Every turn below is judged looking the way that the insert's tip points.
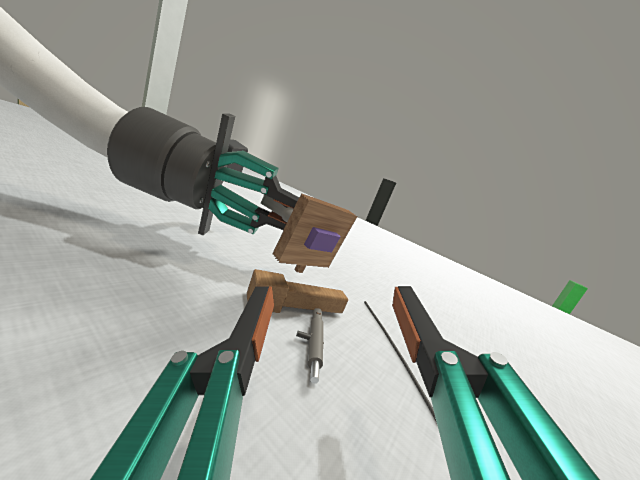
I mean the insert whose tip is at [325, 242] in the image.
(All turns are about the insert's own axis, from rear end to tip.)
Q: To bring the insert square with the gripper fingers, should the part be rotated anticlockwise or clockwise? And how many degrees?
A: 10° clockwise
